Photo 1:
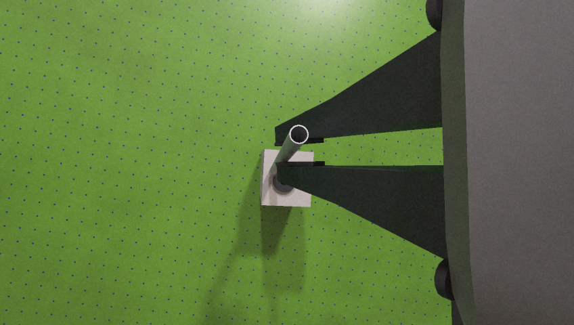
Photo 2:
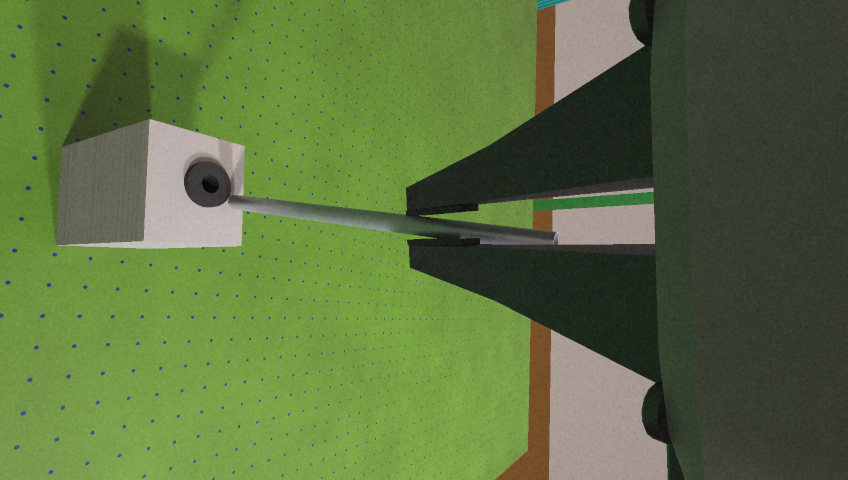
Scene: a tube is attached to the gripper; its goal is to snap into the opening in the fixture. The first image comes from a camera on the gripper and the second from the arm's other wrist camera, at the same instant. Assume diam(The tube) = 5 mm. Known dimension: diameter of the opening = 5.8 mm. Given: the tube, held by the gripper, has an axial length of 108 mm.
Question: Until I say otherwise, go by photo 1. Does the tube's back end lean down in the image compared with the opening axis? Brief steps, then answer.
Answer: Tip at (272, 172)
50 mm back along its center line: (279, 162)
If it were straight, that would be at (279, 179)
The difference has a component of 16.7 px up in the image
At about 2.19 px/mm, that's 16.7 / 2.19 = 7.6 mm
Its back end leans asin(7.6 / 50) = 9° that way, so its tip points down in the image
Answer: no

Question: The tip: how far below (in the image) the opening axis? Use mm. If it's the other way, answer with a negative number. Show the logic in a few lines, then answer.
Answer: Tip at (272, 172), opening at (284, 180)
Gap along the axis ≈ 1.1 mm
Pushed straight in, it lands at (272, 172)
Its miss has a component of 8.3 px up in the image
Scale that way ≈ 1.57 px/mm
Offset = 8.3 / 1.57 = 5.3 mm
Answer: -5.3

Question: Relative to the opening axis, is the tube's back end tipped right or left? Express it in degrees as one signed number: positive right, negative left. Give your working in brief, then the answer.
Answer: Tip at (272, 172)
50 mm back along its center line: (279, 162)
If it were straight, that would be at (279, 179)
The difference has a component of 0.0 px left
At about 2.18 px/mm, that's 0.0 / 2.18 = 0.0 mm
Its back end leans asin(0.0 / 50) = 0° that way
Answer: 0

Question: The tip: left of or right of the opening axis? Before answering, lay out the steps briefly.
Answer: Tip at (272, 172), opening at (284, 180)
Gap along the axis ≈ 1.1 mm
Pushed straight in, it lands at (272, 172)
Its miss has a component of 12.4 px left
Scale that way ≈ 1.57 px/mm
Offset = 12.4 / 1.57 = 7.9 mm
Answer: left
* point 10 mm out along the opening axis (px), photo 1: (286, 182)
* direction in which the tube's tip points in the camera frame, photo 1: [-0.11, 0.13, 0.99]
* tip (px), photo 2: (234, 202)
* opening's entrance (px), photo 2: (210, 184)
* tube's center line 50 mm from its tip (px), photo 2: (346, 216)
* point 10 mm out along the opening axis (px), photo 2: (229, 181)
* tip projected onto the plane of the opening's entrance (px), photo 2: (232, 202)

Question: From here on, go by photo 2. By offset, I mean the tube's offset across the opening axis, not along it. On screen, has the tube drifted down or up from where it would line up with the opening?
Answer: Down
